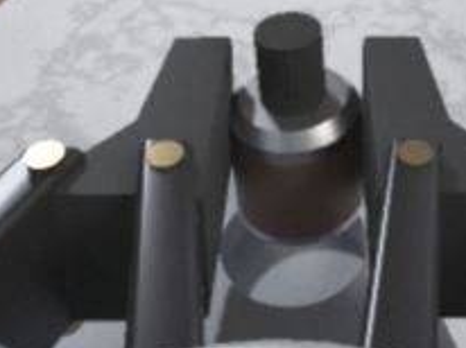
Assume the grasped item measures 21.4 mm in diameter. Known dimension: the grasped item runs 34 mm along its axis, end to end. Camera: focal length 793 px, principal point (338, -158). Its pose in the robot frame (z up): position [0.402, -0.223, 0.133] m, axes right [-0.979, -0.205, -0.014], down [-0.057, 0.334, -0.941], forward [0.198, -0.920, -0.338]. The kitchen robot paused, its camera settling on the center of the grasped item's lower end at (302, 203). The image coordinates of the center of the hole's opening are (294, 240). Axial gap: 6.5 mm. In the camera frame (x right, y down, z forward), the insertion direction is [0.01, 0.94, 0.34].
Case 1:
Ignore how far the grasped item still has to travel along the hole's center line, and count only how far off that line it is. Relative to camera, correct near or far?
Near
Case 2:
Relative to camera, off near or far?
Far
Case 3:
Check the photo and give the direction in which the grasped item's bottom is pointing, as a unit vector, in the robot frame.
[-0.04, -0.01, -1.00]
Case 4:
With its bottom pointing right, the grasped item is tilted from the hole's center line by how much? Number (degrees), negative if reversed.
2
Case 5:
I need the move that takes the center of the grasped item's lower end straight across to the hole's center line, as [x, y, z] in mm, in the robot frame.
[1.1, 1.9, 0.0]
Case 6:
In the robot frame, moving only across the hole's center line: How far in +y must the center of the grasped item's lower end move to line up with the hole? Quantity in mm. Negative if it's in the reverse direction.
1.9
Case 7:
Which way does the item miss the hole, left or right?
right
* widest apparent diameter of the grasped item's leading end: 104 px
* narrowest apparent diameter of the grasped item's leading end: 78 px
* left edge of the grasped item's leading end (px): (250, 208)
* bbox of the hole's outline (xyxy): [219, 186, 367, 306]
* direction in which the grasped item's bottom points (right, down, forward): [0.05, 0.94, 0.34]
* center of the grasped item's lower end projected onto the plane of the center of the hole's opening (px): (303, 233)
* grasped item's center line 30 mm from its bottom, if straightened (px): (296, 51)
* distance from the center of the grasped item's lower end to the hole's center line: 2.2 mm
